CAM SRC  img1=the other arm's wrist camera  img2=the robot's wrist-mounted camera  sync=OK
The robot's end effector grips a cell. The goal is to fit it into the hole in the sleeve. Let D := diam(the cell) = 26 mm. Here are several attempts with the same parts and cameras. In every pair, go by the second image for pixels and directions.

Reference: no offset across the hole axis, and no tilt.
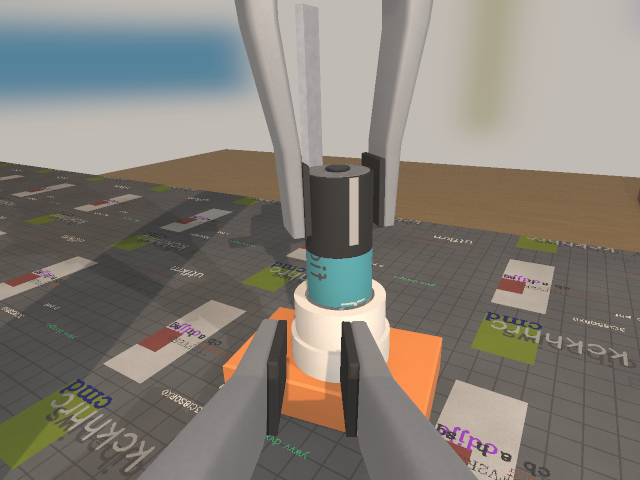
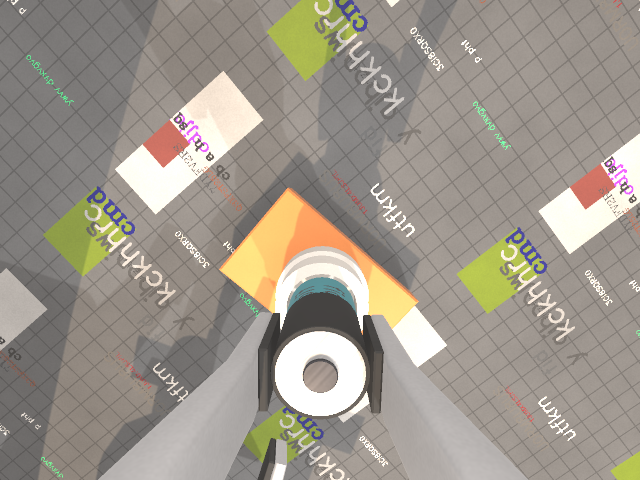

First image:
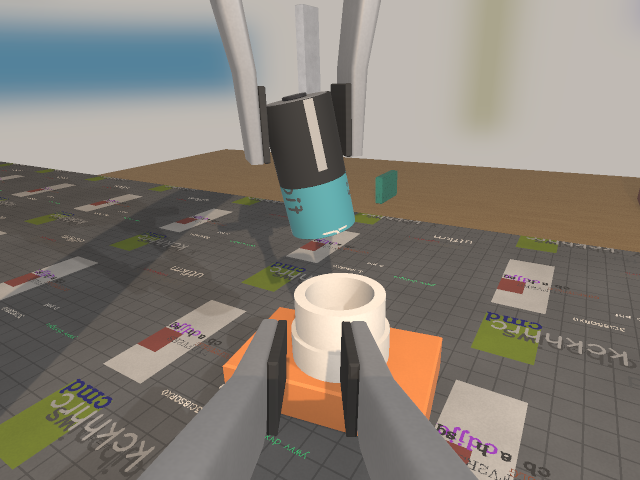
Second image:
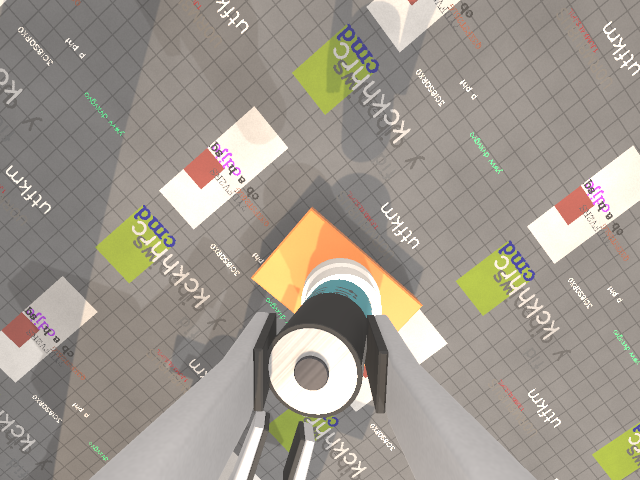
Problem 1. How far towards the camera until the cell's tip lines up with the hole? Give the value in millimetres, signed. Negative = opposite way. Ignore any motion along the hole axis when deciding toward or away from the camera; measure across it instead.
-10
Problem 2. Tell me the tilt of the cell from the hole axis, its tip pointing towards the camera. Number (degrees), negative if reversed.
-3
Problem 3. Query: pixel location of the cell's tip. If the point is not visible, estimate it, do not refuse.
[339, 310]
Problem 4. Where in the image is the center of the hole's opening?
[342, 312]

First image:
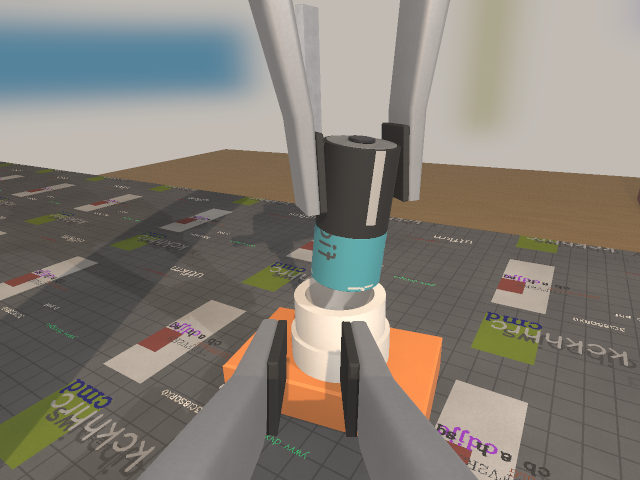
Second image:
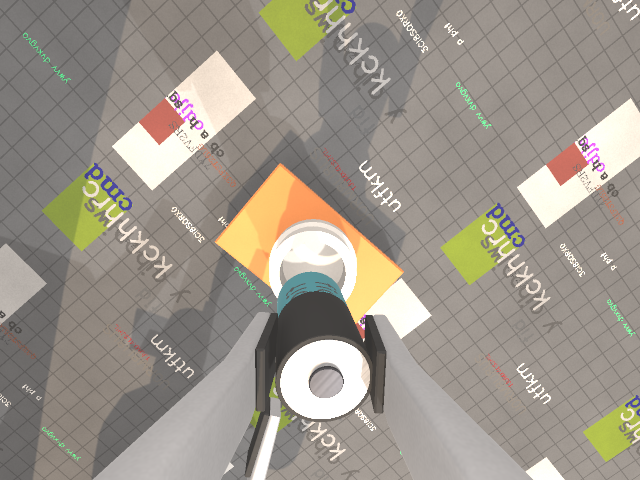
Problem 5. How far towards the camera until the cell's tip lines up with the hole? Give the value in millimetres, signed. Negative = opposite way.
+8
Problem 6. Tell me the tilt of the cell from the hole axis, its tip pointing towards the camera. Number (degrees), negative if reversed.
+4
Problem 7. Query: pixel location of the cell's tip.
[310, 302]
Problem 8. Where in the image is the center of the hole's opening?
[312, 274]

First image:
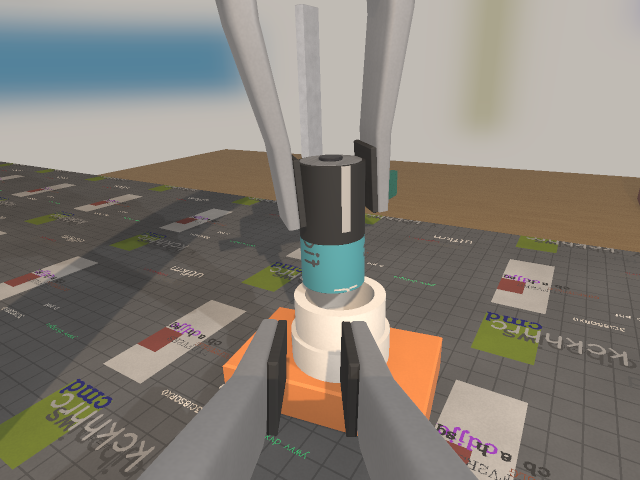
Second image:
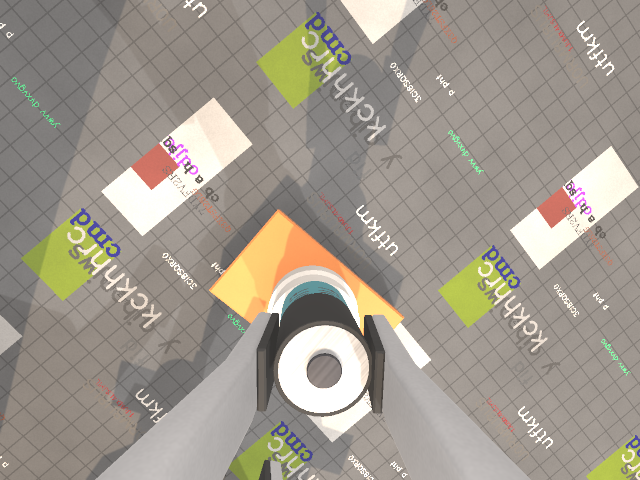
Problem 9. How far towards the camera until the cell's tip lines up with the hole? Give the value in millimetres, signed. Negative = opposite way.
-6
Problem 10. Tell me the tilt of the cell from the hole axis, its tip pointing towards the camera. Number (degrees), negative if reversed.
0
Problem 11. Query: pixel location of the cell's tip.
[314, 312]
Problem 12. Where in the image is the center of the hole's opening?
[314, 326]

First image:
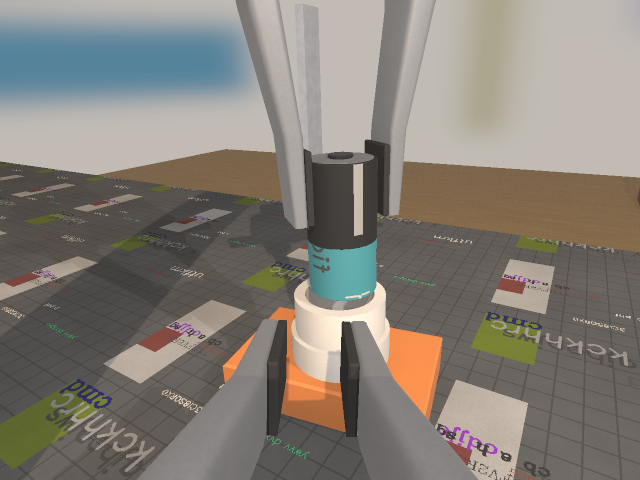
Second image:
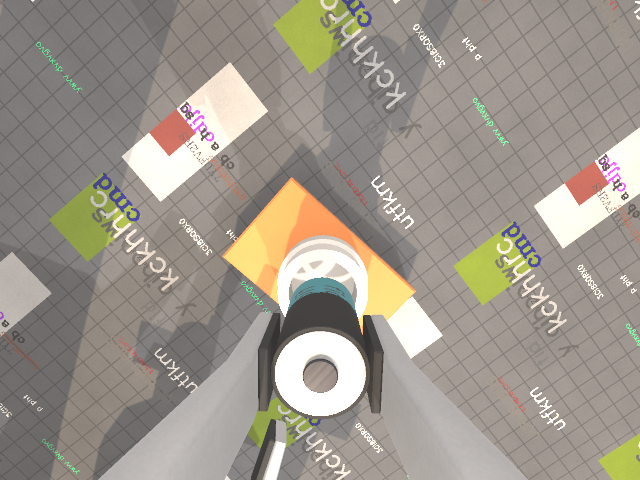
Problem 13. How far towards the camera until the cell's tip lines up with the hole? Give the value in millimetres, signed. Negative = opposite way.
+4
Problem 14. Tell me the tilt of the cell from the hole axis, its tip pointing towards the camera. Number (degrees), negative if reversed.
0
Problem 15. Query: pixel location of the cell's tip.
[321, 308]
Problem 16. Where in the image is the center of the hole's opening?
[322, 293]
